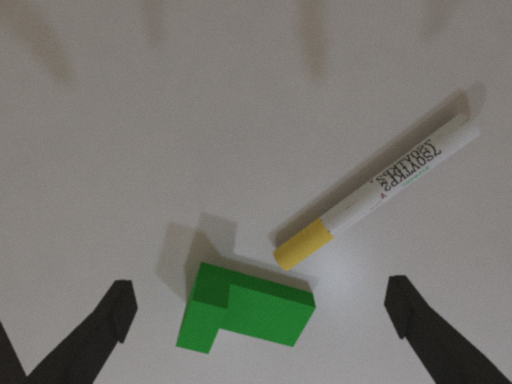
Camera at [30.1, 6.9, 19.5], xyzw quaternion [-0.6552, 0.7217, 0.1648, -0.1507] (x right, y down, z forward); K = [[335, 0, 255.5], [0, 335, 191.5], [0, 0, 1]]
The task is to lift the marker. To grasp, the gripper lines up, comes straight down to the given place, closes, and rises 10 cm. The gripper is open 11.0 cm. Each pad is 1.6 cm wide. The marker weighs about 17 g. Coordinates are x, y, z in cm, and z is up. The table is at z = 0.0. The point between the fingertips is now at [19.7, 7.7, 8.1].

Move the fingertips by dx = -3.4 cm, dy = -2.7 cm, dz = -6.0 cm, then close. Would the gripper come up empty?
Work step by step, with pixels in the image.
Open fingertips: [219, 265] and [391, 262]
Their height above the table: 2.1 cm
Way in: clear.
Between the pads: nothing. They close 0.5 cm short of it.
Answer: Yes.
